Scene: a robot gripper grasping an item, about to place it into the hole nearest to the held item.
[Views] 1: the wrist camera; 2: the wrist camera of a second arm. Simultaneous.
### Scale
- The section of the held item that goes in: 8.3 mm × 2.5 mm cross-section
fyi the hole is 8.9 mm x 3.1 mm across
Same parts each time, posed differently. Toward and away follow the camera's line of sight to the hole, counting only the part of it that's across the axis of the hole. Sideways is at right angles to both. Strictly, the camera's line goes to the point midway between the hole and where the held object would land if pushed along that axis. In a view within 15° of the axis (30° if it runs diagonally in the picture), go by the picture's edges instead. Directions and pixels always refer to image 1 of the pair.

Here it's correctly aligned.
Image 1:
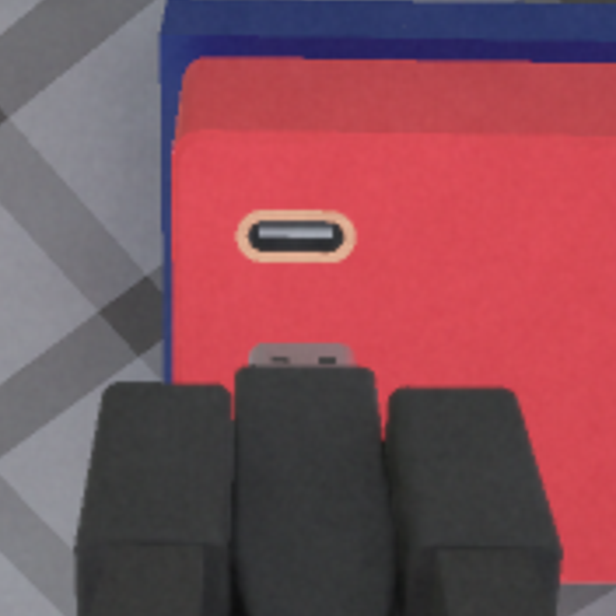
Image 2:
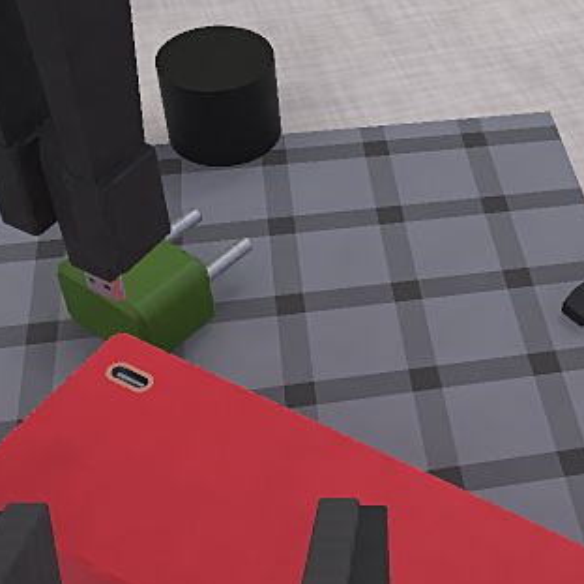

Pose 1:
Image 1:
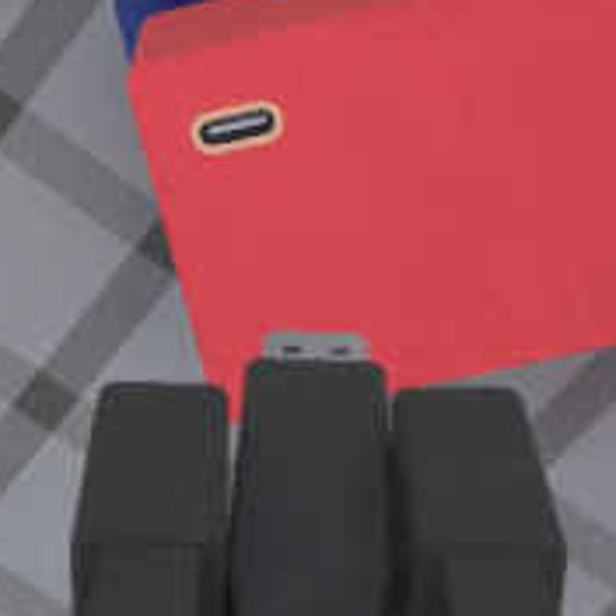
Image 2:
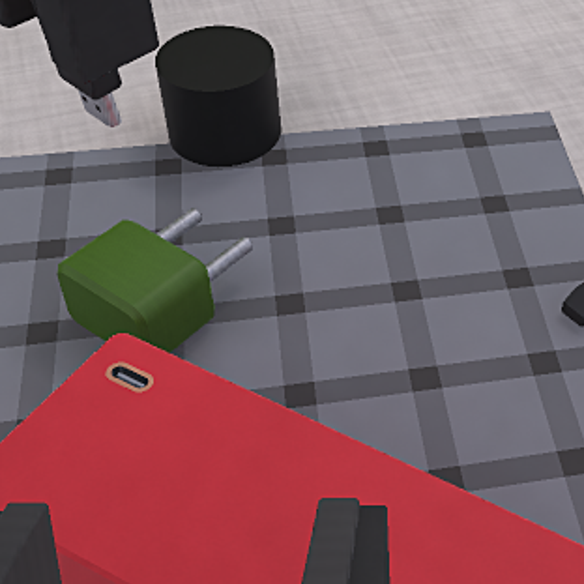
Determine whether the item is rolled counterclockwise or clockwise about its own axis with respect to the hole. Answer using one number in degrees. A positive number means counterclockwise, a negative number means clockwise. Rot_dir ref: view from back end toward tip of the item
-14
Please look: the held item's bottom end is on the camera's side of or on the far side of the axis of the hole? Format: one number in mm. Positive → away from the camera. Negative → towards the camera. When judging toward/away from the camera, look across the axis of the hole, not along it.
-3.5
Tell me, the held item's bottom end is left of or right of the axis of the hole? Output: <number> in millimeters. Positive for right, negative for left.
+7.4
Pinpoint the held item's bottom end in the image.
[316, 344]
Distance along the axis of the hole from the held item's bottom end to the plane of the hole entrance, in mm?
69.7 mm

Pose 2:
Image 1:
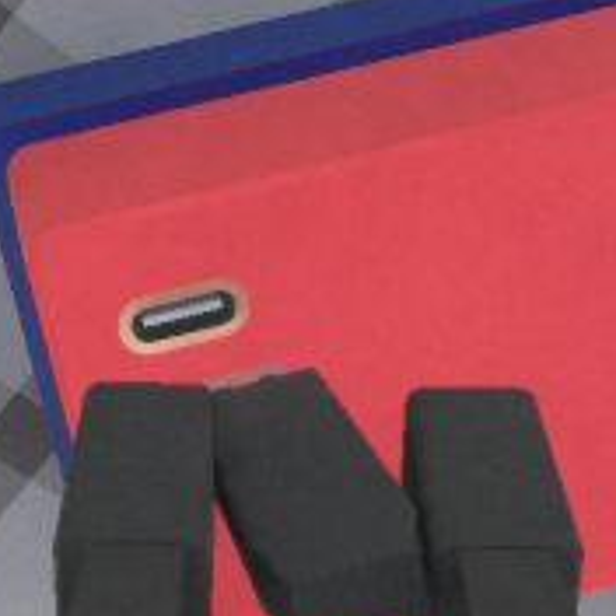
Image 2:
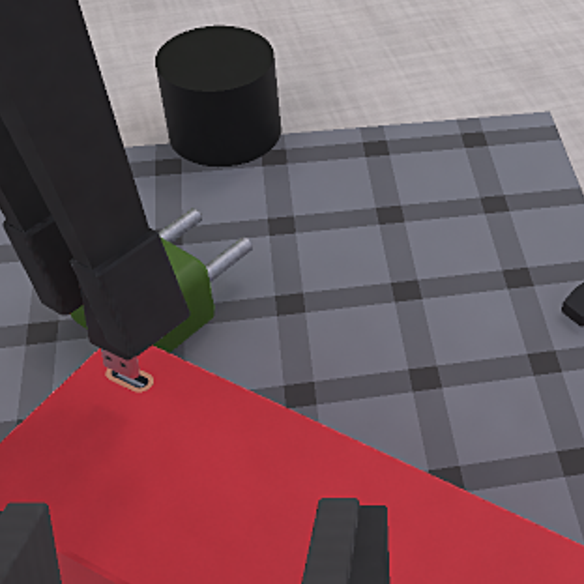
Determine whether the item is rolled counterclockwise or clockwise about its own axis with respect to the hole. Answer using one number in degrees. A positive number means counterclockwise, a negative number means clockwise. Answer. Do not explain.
+1
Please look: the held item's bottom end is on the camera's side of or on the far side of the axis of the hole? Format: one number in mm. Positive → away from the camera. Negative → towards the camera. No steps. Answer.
+4.0
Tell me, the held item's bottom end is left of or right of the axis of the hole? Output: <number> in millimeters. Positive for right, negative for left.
+1.9
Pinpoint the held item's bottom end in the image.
[241, 385]
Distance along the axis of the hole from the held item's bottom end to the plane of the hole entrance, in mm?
7.7 mm

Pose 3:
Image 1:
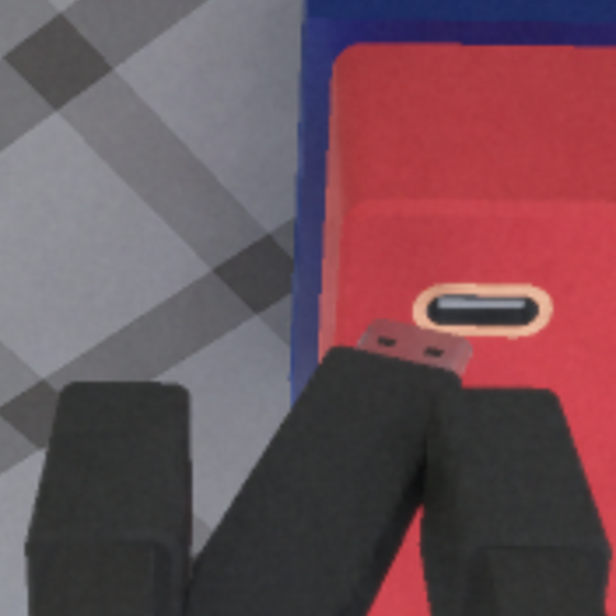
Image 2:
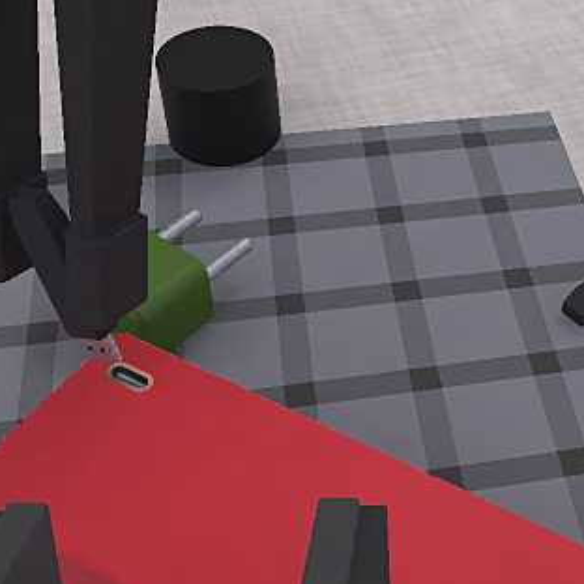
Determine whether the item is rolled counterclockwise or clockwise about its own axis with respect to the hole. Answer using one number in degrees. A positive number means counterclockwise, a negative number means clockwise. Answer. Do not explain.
0
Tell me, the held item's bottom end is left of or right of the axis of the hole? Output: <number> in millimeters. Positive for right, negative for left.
-5.0
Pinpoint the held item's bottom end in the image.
[420, 338]
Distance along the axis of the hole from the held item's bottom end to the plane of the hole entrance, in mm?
3.3 mm

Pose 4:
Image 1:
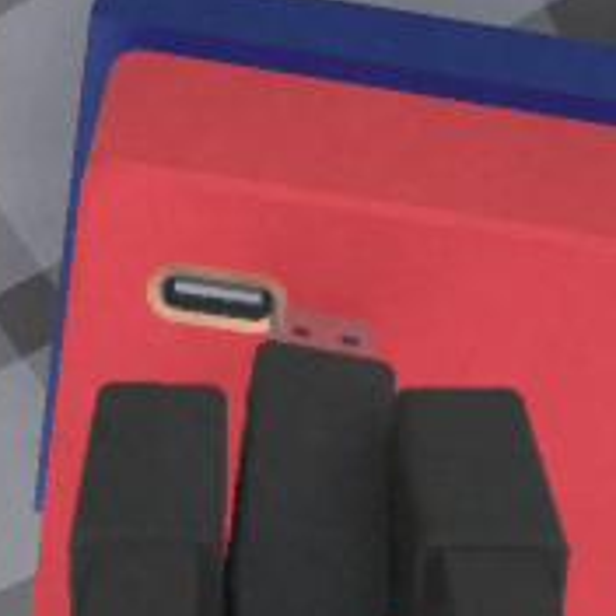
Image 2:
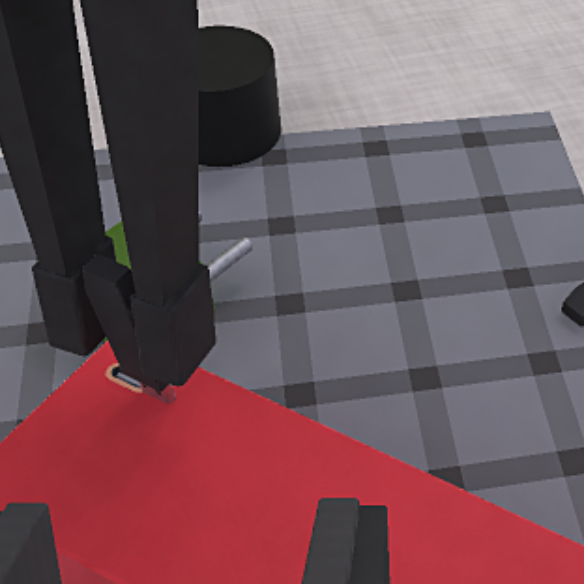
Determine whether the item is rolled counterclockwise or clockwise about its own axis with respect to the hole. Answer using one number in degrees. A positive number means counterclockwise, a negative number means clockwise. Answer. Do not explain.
-1
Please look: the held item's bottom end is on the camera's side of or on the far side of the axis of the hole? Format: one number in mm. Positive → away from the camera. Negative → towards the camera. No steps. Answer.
+2.1
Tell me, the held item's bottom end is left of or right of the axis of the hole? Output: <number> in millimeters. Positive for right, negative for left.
+8.2
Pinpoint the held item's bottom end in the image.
[323, 325]
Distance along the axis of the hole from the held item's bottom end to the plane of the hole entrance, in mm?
0.4 mm
